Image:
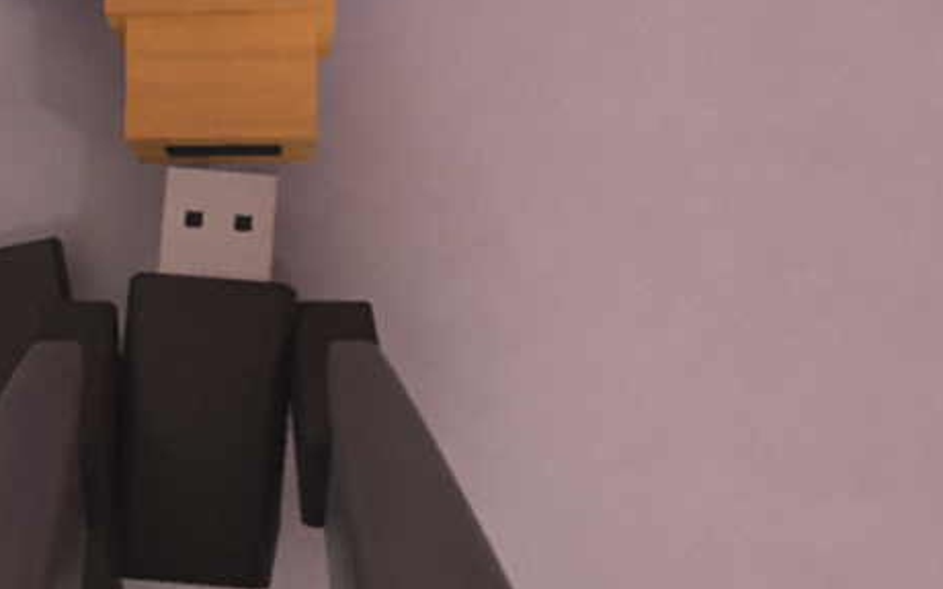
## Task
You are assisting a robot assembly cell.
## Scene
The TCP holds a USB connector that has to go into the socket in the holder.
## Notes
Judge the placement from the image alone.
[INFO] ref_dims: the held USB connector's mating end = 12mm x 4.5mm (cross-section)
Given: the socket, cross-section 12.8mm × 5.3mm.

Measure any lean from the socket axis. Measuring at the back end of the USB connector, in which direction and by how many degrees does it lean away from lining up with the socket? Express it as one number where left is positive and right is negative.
+5°
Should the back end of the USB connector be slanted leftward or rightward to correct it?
It should be slanted rightward.
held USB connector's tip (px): (222,173)
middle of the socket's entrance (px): (223,150)
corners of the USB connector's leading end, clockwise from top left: (167,164), (278,173), (275,182), (168,174)
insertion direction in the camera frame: [0.00, -0.99, 0.12]
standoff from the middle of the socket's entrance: 2.6 mm
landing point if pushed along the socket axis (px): (222,150)
